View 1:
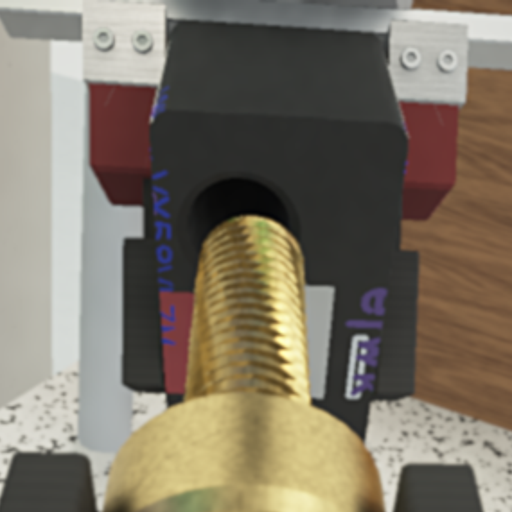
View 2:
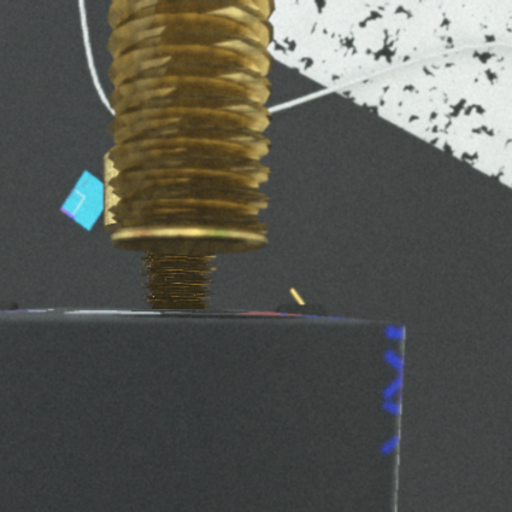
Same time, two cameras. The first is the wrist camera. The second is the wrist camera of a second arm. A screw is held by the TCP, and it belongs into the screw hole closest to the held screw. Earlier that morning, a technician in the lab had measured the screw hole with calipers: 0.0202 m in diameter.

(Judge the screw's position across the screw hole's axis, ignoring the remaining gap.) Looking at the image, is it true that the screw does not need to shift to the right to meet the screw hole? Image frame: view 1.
Yes

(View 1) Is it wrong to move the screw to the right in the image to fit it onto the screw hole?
Yes

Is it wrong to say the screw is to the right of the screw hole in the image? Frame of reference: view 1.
No

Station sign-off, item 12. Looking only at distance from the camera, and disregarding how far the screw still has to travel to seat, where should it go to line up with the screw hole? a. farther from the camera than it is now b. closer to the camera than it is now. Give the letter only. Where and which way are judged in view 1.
b

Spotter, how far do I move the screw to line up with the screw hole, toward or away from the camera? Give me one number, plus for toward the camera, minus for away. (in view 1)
+2 mm
